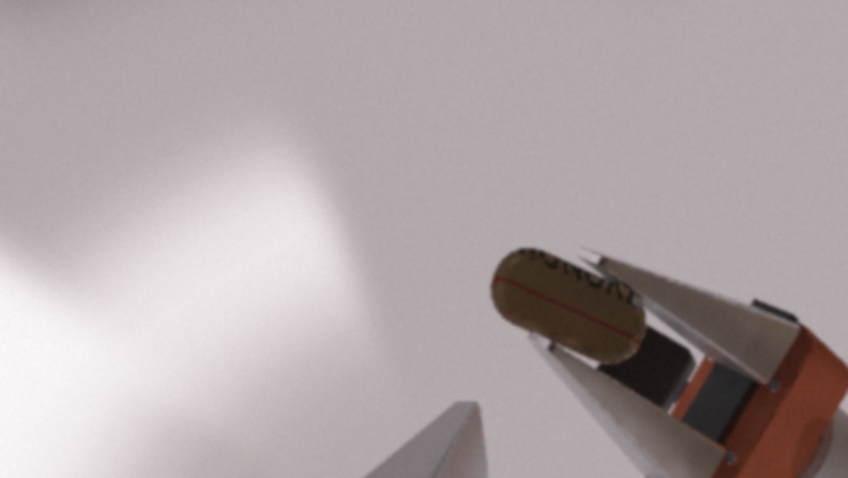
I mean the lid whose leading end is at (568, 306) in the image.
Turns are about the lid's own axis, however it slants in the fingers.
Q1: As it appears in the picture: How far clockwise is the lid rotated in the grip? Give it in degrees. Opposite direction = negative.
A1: -7
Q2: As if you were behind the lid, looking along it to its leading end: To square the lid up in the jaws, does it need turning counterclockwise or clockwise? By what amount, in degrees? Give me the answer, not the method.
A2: 7° counterclockwise
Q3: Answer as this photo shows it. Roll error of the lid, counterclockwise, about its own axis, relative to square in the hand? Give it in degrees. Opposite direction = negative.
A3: 7
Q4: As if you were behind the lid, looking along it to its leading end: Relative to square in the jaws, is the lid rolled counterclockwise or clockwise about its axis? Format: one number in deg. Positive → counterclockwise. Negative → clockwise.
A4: -7
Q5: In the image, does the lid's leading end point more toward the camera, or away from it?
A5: Toward
